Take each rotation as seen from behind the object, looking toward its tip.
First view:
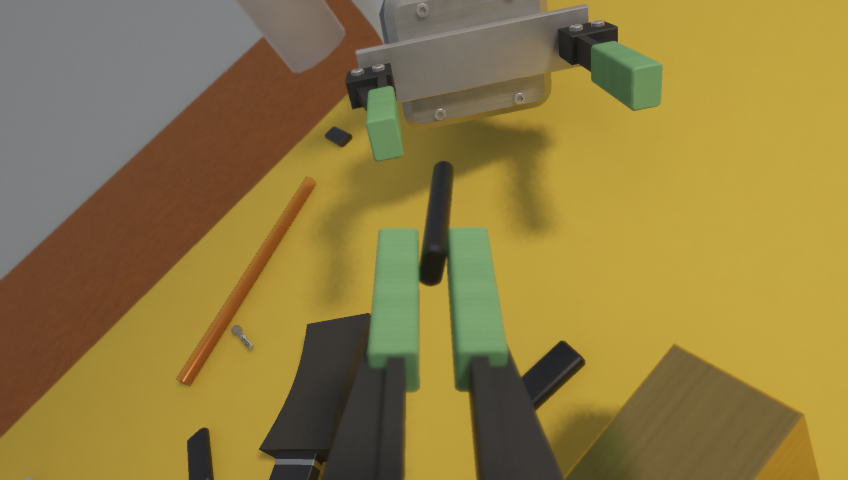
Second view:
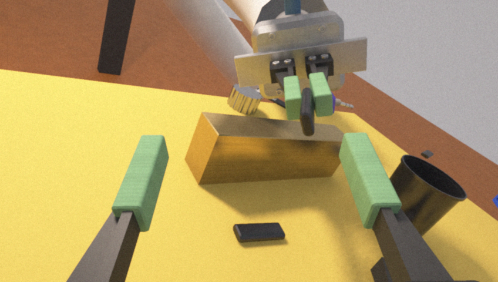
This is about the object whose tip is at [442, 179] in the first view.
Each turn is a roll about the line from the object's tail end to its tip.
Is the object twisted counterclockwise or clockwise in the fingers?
clockwise
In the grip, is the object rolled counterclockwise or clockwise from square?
clockwise
